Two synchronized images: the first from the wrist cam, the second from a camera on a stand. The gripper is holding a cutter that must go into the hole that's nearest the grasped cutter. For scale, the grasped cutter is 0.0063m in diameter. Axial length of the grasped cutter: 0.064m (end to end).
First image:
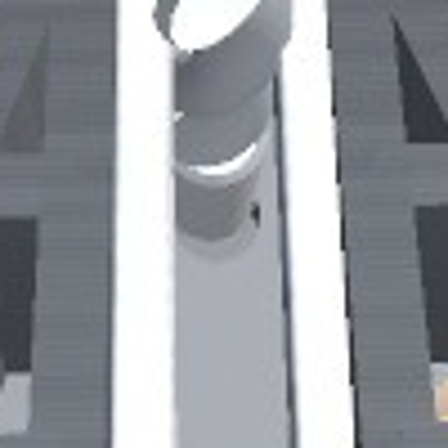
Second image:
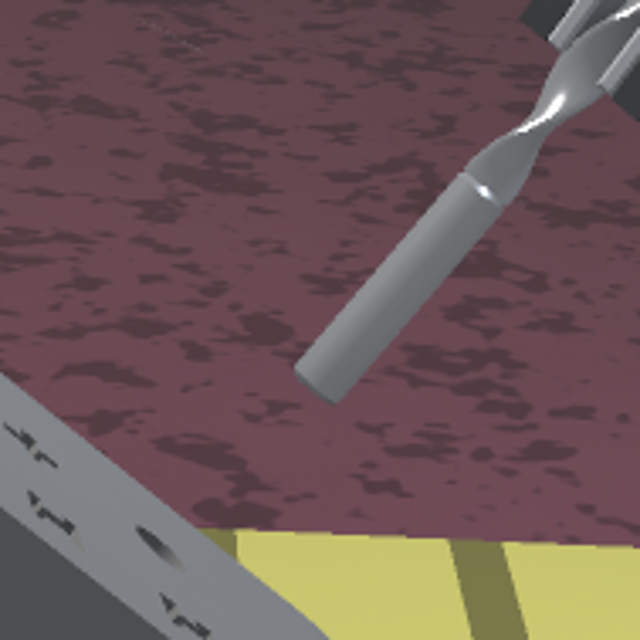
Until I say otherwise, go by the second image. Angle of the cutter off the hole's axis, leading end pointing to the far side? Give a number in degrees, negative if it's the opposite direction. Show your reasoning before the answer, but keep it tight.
If it were straight, the cutter would be seen about 83° from end-on
It's seen about 84° from end-on
Its rear end leans 84 - 83 = 1° to the far side, so its leading end points to the near side
Final answer: -1

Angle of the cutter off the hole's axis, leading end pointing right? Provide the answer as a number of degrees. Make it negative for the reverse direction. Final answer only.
+2

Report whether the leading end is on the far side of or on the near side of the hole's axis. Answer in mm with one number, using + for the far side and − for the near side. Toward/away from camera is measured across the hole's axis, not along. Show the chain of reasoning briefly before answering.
Leading end at (312,389), hole at (160,549)
Gap along the axis ≈ 24.3 mm
Pushed straight in, it lands at (165,548)
Its miss has a component of 3.5 px to the far side
Scale that way ≈ 1.71 px/mm
Offset = 3.5 / 1.71 = 2.0 mm
Final answer: +2.0
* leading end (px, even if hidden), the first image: (210,198)
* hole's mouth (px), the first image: (216,217)
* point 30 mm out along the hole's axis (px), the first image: (204,156)
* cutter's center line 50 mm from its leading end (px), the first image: (220,58)
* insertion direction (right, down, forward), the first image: [0.03, 0.33, 0.94]
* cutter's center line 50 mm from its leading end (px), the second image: (615,35)
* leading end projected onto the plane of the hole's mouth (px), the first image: (219,242)
